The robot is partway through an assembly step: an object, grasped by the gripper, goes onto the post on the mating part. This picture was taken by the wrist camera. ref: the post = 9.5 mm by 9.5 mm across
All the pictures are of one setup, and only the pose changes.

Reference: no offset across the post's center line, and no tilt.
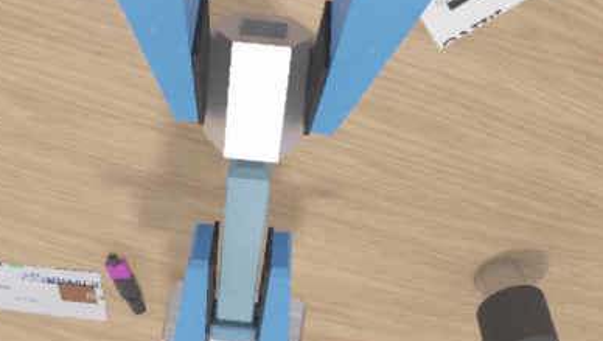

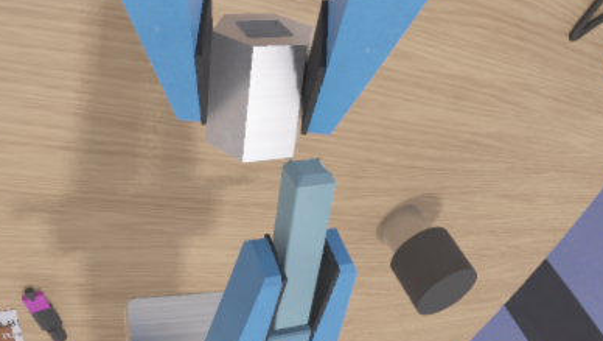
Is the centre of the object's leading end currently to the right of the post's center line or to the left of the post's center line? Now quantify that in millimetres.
Left, 13.2 mm
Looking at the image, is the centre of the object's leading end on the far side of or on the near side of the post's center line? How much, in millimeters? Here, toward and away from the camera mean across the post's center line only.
Far side, 1.0 mm
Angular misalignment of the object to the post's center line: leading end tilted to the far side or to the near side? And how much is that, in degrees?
0°
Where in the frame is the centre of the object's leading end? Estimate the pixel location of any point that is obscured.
(253, 138)
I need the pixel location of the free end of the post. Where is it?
(310, 166)
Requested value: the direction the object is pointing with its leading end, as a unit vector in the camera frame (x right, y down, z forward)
[-0.06, 0.87, 0.48]

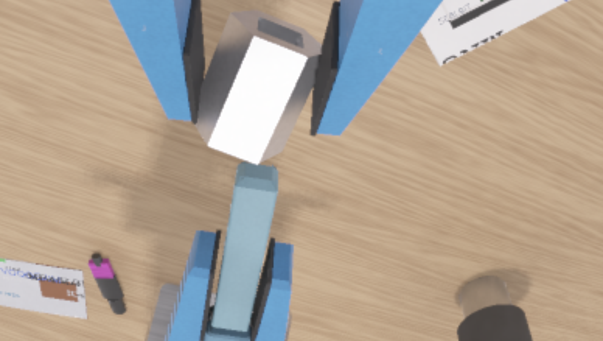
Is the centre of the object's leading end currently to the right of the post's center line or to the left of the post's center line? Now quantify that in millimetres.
Left, 6.3 mm
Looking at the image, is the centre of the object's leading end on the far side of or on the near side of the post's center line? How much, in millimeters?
Far side, 1.4 mm
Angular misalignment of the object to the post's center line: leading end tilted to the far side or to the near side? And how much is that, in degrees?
Near side, 2°
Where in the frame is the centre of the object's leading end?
(235, 135)
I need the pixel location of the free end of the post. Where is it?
(258, 171)
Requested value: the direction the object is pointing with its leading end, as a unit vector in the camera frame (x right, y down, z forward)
[-0.35, 0.83, 0.44]

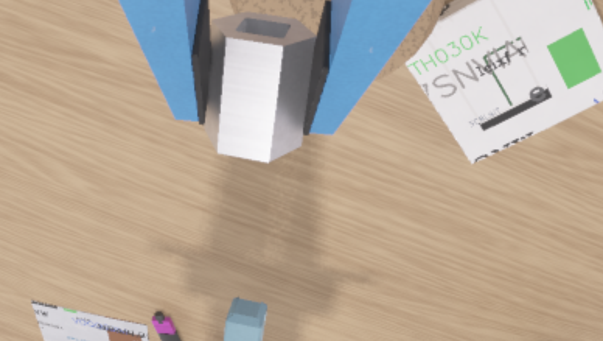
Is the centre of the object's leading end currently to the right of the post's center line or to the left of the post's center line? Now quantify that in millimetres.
Left, 3.6 mm
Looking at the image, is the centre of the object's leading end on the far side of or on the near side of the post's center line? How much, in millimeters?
Far side, 0.4 mm
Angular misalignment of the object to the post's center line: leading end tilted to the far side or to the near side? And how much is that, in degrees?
0°
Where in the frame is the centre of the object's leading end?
(252, 138)
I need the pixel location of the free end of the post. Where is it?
(247, 308)
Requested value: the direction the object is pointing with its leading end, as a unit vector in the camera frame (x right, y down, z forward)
[-0.08, 0.88, 0.46]

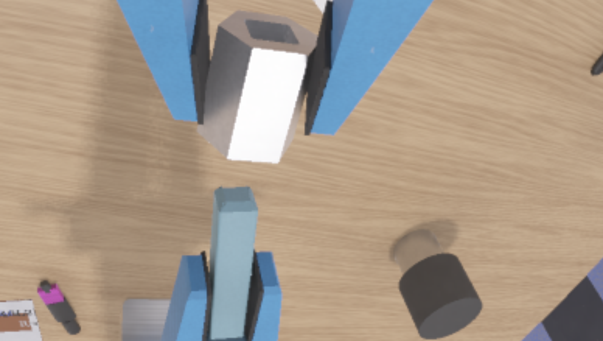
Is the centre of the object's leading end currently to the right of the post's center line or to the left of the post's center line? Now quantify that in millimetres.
Right, 0.9 mm
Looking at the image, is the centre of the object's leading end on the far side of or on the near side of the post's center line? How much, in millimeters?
Near side, 4.6 mm
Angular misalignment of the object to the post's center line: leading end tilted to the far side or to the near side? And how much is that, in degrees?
Far side, 2°
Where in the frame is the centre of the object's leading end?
(245, 136)
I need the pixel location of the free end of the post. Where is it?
(236, 194)
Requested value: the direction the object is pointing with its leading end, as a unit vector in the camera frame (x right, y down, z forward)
[-0.19, 0.84, 0.52]

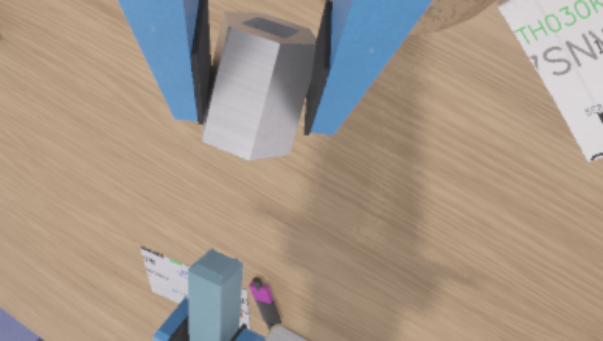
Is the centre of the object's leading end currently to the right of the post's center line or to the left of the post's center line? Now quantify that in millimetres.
Right, 5.1 mm
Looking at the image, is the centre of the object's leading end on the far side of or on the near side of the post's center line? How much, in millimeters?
Far side, 10.5 mm
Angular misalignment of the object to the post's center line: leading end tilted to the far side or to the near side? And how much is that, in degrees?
Near side, 6°
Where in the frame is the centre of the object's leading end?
(243, 137)
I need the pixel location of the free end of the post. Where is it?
(215, 261)
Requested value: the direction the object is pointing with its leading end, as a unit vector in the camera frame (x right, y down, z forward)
[-0.21, 0.89, 0.41]

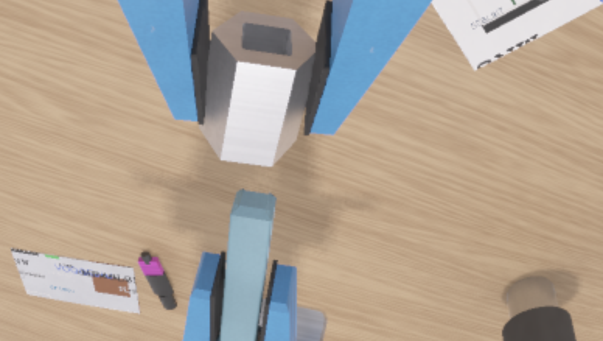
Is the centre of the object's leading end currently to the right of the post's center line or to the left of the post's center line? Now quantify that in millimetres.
Left, 3.0 mm
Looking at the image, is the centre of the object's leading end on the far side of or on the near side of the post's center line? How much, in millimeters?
Far side, 4.1 mm
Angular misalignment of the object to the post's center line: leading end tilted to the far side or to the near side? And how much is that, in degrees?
Far side, 10°
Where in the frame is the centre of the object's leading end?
(247, 134)
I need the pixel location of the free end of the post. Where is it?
(254, 199)
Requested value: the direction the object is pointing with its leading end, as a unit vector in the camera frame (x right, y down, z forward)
[-0.13, 0.75, 0.65]

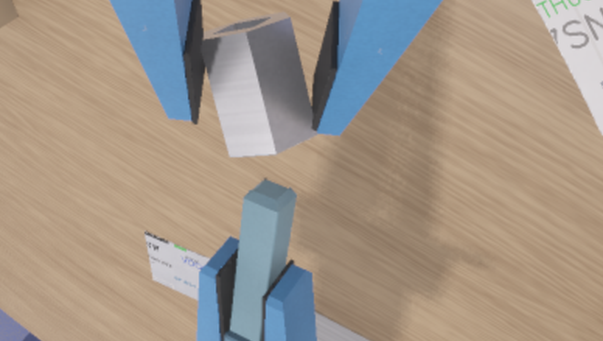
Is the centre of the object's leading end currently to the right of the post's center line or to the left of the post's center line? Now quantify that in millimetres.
Left, 1.3 mm
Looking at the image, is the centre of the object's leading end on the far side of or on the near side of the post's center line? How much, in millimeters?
Near side, 2.3 mm
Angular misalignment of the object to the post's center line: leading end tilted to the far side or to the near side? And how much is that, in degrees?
Near side, 10°
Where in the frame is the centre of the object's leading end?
(271, 139)
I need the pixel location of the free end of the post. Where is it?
(271, 189)
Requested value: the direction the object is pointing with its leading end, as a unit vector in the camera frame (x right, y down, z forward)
[0.25, 0.93, 0.28]
